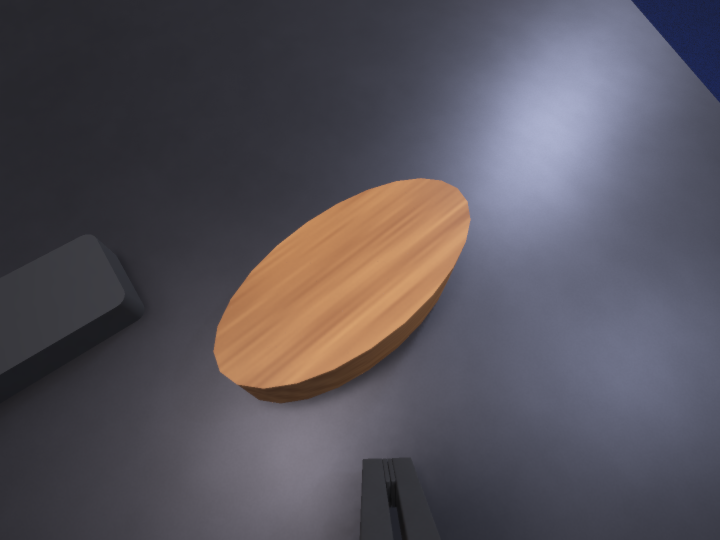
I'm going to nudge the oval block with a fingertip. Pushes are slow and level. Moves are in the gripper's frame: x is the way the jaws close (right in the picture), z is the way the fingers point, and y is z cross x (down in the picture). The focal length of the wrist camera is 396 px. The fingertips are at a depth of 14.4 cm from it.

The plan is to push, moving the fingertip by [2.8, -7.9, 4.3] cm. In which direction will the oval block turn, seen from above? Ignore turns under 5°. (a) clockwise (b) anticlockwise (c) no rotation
b

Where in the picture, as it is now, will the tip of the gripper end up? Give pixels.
[434, 253]

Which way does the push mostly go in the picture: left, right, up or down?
up

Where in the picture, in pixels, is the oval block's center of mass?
[353, 286]

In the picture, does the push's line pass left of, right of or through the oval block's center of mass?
Right of it

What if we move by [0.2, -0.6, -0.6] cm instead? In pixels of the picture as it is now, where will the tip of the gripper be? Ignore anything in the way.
[395, 462]

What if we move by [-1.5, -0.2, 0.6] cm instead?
[346, 458]
